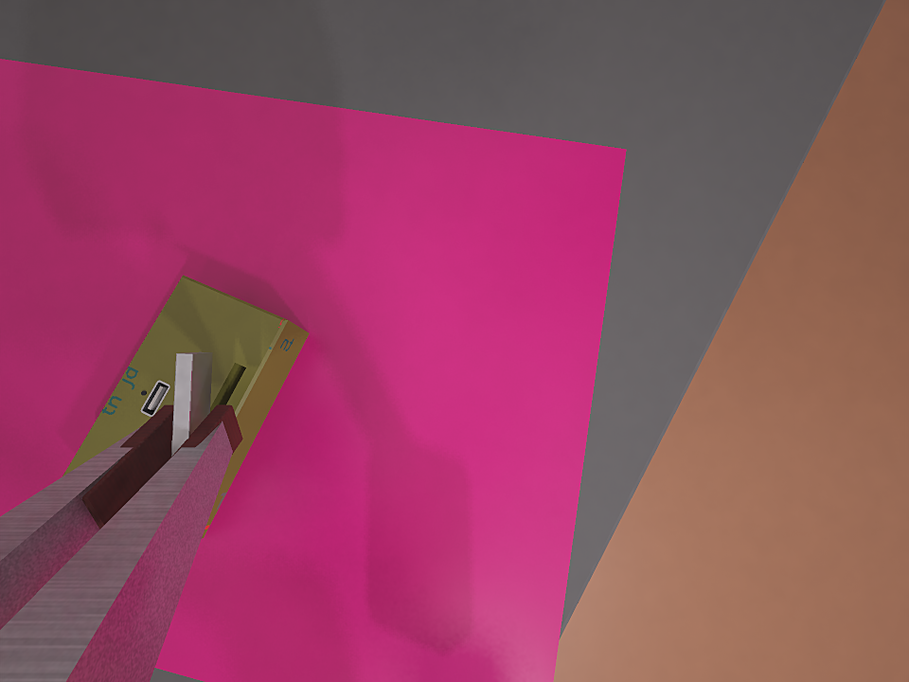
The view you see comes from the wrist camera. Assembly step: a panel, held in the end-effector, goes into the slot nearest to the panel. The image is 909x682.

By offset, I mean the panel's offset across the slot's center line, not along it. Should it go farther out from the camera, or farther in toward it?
Farther out from the camera, 2 mm.
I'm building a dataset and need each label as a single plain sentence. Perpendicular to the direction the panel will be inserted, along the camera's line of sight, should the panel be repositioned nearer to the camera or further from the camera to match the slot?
It should be repositioned further from the camera.
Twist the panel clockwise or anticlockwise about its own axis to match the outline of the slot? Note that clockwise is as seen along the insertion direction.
clockwise
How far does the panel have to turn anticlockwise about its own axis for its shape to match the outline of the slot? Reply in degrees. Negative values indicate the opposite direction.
-23
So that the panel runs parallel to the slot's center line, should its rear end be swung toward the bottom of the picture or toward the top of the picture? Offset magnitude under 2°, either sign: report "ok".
up
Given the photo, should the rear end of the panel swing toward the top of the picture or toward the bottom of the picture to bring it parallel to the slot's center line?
up
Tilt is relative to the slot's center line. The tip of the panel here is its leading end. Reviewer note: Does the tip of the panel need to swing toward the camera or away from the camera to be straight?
The tip needs to swing 28° toward the camera.
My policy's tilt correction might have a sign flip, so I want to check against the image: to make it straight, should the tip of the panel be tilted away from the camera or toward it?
The tip should be tilted toward the camera.
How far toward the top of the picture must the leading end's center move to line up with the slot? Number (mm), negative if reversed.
-2
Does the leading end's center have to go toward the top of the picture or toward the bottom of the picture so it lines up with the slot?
down
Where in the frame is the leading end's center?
[203, 418]
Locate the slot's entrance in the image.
[208, 423]
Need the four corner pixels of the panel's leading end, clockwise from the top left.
[200, 352], [212, 352], [206, 483], [193, 484]
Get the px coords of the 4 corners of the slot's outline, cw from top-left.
[235, 362], [246, 367], [180, 489], [169, 483]
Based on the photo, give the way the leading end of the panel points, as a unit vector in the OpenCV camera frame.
[-0.41, 0.00, 0.91]
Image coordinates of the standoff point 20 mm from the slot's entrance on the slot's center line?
[171, 421]
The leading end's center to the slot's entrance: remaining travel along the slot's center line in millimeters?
7 mm
